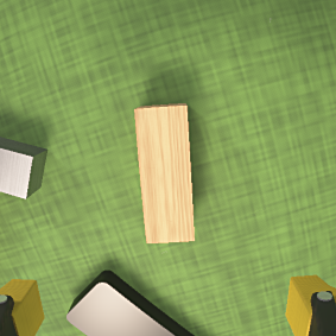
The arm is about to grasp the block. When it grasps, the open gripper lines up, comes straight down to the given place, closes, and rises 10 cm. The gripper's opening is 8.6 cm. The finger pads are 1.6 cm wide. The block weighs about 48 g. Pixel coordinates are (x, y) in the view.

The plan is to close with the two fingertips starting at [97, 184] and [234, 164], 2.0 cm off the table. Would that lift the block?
Yes.
